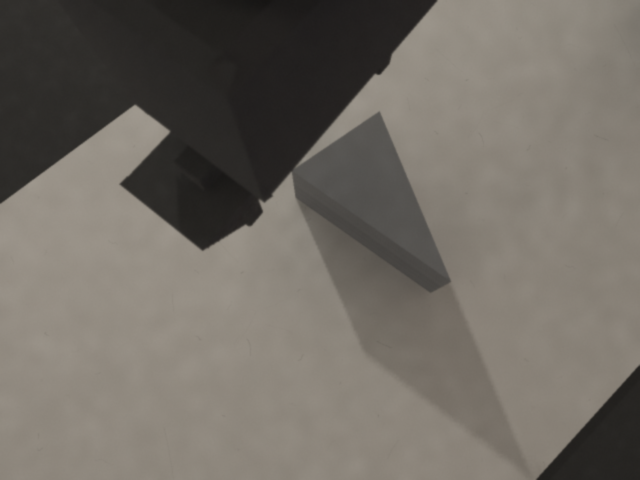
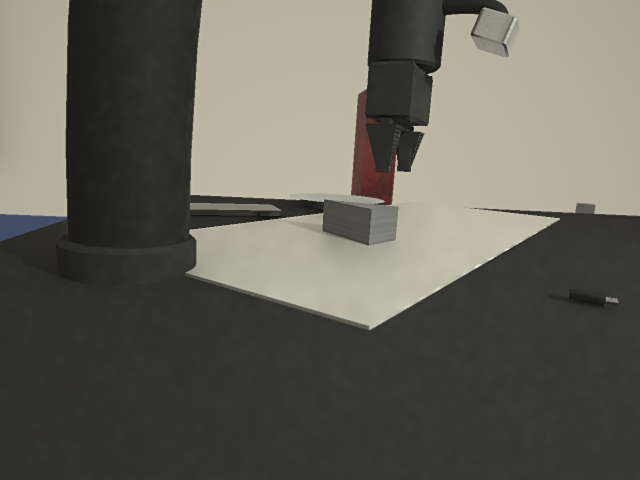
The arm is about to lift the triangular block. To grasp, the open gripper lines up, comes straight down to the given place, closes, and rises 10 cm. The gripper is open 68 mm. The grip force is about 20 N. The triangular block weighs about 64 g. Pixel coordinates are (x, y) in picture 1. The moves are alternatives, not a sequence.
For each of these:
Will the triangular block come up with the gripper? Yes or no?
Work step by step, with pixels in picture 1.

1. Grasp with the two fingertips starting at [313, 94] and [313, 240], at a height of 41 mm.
Way in: clear.
Between the pads: nothing. They close 5 mm short of it.
Answer: No

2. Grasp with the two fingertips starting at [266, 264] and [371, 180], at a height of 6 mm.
Way in: a finger hits the triangular block at [380, 137].
Answer: No

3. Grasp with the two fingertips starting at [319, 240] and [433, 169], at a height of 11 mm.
Way in: clear.
The fingers overlap it by 25 mm from their tips.
Width at the pads: 34 mm
Once gripped, the pads press on it about 15° from head-on.
Weight: about 64 g
Center of mass: [368, 198], 3 mm horizontally from the middle of where it's gripped
The pads can hold that.
Answer: Yes

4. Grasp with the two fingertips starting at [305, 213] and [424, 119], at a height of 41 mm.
Way in: clear.
Between the pads: nothing. They close 6 mm short of it.
Answer: No

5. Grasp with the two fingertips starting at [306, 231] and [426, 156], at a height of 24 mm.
Way in: clear.
The fingers overlap it by 12 mm from their tips.
Width at the pads: 36 mm
Once gripped, the pads press on it about 15° from head-on.
Weight: about 64 g
Center of mass: [368, 198], 1 mm horizontally from the middle of where it's gripped
The pads can hold that.
Answer: Yes
